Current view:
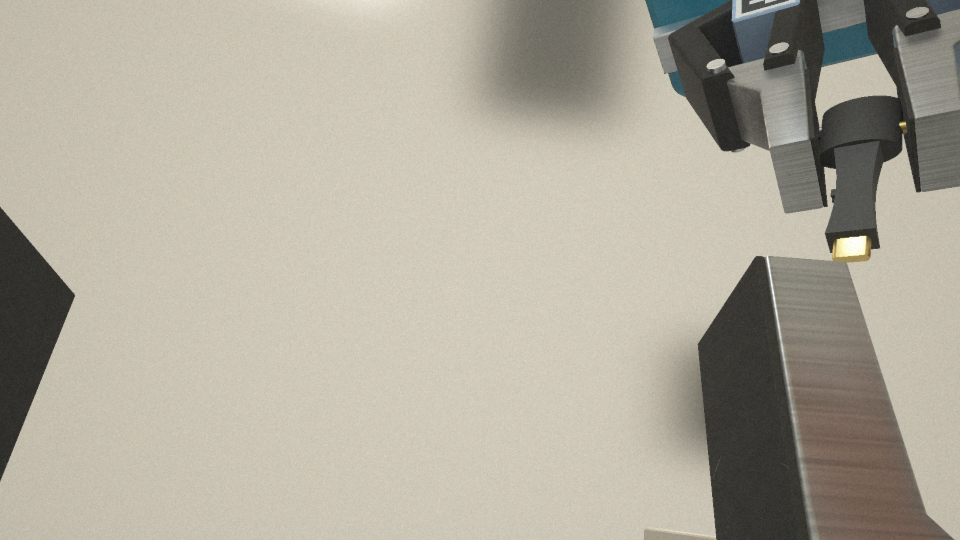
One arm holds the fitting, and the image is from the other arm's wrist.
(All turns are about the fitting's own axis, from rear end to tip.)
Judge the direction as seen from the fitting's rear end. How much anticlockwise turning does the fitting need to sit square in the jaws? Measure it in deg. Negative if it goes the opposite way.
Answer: 3
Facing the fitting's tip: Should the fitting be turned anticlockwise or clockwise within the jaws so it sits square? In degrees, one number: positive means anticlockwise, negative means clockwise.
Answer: -3
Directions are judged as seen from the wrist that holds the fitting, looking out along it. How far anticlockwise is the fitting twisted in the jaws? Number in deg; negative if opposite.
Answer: -3
